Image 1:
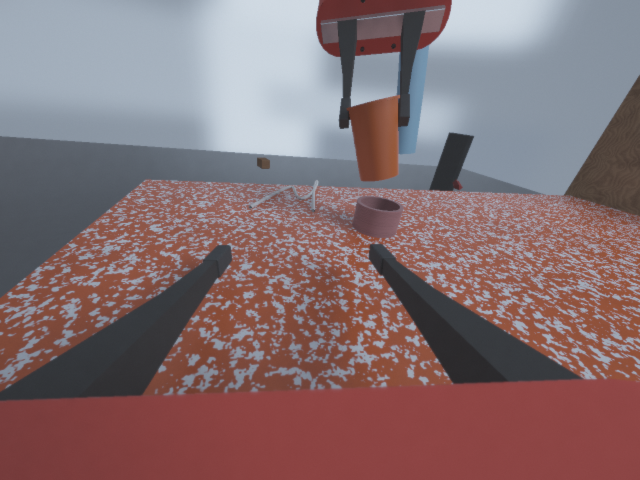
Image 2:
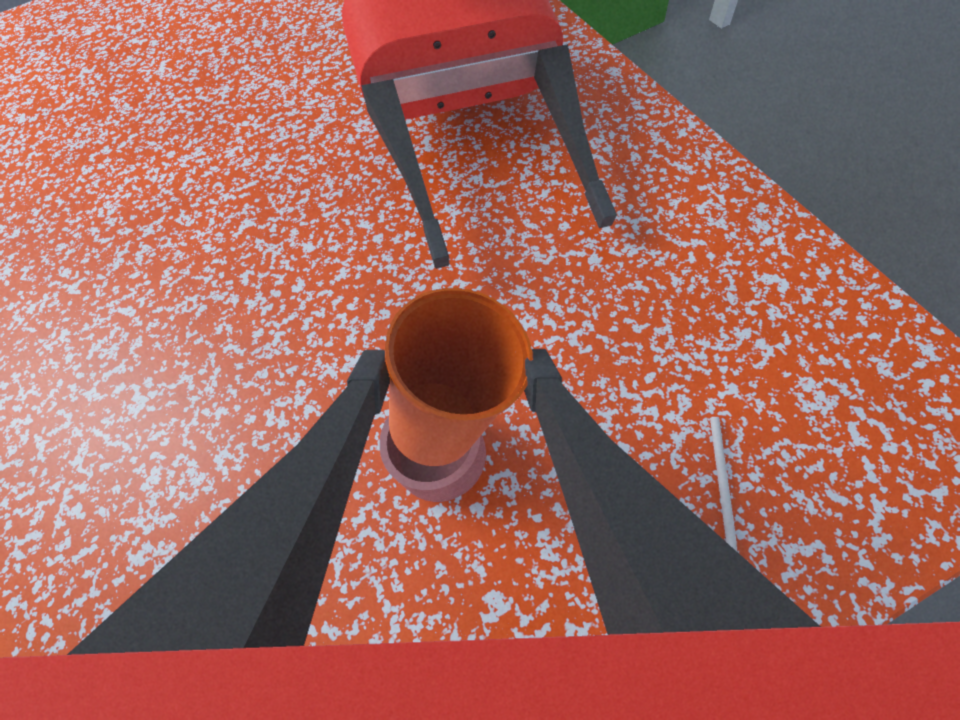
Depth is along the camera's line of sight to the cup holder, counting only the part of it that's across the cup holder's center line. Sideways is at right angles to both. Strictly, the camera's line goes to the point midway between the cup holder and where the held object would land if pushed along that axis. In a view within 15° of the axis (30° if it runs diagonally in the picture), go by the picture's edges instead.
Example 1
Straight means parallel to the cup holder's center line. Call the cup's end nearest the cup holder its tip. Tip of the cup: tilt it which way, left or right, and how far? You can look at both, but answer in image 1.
18° to the left
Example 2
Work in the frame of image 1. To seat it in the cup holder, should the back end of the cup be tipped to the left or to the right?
right
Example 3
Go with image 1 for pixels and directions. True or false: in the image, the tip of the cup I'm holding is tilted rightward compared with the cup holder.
True
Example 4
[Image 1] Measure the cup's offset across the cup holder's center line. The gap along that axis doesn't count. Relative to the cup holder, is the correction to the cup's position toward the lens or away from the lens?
Toward the lens
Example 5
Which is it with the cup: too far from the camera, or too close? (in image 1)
Too far from the camera, 1.2 mm.
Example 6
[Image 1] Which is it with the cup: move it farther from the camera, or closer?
Move it closer to the camera, 1.2 mm.
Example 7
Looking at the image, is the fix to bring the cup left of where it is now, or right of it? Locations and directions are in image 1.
The fix is to bring it right.
